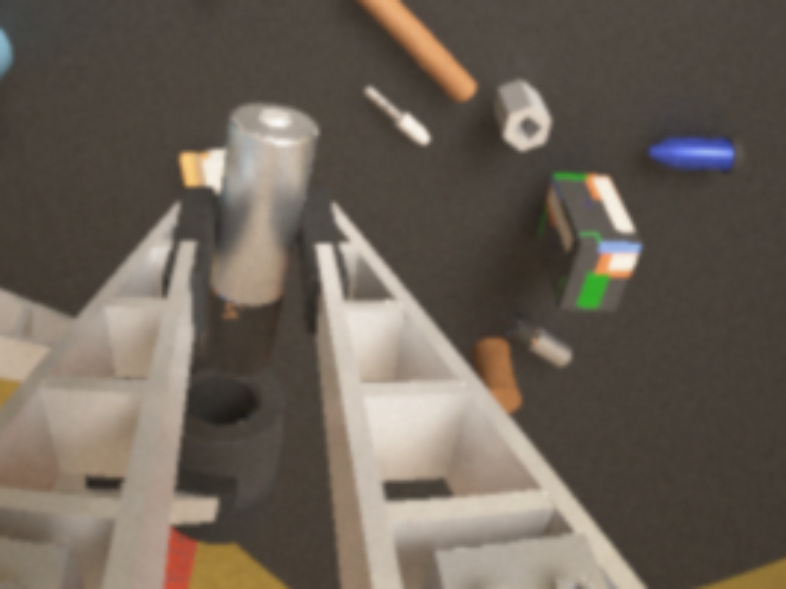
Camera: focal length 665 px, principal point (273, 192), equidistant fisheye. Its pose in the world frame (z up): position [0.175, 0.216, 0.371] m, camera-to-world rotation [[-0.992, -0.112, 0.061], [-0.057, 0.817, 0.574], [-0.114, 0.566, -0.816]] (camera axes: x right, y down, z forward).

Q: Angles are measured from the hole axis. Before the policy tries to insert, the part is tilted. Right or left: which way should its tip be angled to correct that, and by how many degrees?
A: Right, 4 degrees

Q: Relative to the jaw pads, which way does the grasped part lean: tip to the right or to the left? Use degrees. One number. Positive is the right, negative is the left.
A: -7

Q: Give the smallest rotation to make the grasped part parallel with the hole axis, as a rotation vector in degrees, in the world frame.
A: [3, -1, 5]

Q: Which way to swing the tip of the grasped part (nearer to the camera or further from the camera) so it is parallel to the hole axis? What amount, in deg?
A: 4° nearer

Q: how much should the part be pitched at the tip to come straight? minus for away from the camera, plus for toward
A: +4°

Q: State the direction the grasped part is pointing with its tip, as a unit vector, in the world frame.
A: [0.09, 0.99, 0.10]

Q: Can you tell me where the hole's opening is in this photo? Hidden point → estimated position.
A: (220, 395)

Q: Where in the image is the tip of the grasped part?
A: (235, 351)

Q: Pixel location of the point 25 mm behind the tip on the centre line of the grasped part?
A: (248, 276)

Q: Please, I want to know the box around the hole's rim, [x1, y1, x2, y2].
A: [184, 371, 256, 421]

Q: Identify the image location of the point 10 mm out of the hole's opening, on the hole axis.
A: (221, 368)

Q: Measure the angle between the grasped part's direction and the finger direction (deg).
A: 84

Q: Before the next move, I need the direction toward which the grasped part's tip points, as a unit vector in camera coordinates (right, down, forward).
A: [-0.15, 0.85, 0.50]

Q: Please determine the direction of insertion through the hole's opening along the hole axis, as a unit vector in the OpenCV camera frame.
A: [-0.07, 0.89, 0.45]

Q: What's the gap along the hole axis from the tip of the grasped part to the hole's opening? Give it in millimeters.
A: 17.4 mm

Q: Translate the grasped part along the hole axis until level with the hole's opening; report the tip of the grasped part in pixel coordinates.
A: (233, 399)

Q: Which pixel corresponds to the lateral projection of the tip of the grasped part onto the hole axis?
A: (222, 347)

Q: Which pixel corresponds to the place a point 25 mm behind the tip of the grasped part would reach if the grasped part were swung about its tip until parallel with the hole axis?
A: (240, 271)
